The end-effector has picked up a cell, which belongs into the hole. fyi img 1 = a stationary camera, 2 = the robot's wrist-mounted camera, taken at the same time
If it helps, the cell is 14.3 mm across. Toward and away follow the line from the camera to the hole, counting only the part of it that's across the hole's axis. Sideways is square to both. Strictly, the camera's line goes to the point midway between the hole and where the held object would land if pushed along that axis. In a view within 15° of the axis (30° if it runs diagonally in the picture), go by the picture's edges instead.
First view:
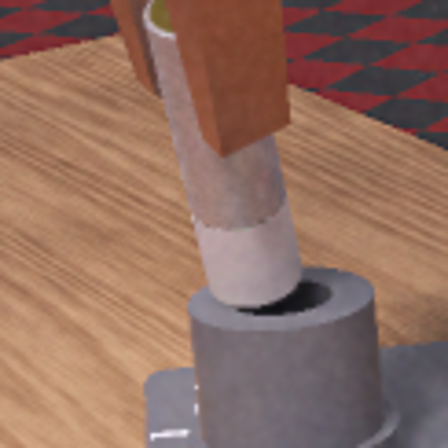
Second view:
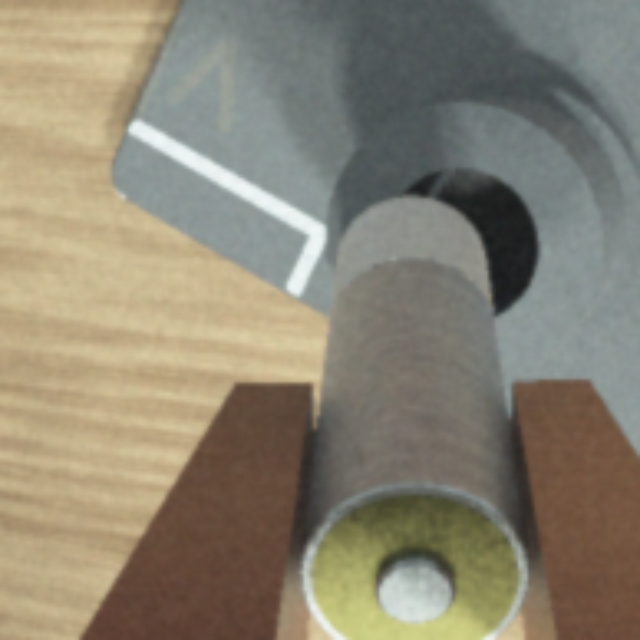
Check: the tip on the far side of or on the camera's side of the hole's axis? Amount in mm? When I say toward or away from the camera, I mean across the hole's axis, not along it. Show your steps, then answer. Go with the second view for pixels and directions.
The second view: tip at [411, 265], hole at [460, 246]
The first view: tip at [255, 277], hole at [280, 297]
Let g be the gap along the axis, d the offset away from the second view's camera, and s the offset downward in the second view
s ≈ -0.9 mm
In the second view it looks 5.0 mm out along the axis: 0.27 g + 0.96 d + 0.01 s = 5.0
In the first view it looks 3.3 mm out along the axis: 0.94 g + 0.17 d - 0.29 s = 3.3
Solving: g = 2.4 mm, d = 4.5 mm
Answer: Far side, 4.5 mm
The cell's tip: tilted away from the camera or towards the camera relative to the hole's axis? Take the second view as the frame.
Away
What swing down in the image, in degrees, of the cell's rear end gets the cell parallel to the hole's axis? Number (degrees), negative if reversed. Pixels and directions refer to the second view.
-20
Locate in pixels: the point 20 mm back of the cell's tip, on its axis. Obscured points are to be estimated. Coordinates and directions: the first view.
[231, 173]
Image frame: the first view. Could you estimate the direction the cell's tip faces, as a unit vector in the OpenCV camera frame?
[0.18, 0.78, 0.60]
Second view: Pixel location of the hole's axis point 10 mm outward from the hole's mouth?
[435, 261]
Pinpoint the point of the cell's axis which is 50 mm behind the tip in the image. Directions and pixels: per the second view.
[415, 582]
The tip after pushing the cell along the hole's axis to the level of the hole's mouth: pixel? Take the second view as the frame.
[417, 261]
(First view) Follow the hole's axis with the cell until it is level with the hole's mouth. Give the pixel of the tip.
[257, 293]
